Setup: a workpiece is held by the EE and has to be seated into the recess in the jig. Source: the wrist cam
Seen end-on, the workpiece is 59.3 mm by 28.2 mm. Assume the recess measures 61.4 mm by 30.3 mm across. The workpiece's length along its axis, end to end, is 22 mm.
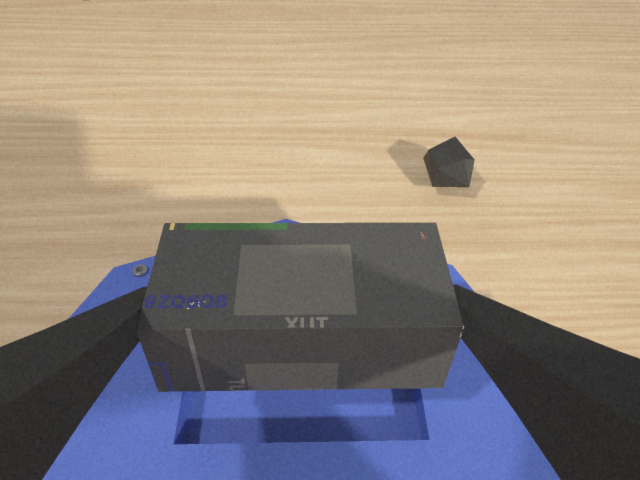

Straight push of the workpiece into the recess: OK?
Yes. It's lined up and straight, so slide it straight in.

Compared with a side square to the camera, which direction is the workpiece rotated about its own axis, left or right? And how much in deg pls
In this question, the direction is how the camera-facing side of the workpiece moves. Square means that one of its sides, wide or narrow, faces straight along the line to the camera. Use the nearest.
0°
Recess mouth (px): [302, 385]
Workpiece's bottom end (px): [301, 334]
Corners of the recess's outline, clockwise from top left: [191, 337], [411, 335], [429, 440], [173, 444]
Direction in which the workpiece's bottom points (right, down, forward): [-0.02, 0.71, 0.70]

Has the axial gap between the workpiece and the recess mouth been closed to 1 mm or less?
No
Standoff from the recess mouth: 2.38 cm
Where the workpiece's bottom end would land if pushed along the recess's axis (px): [302, 387]
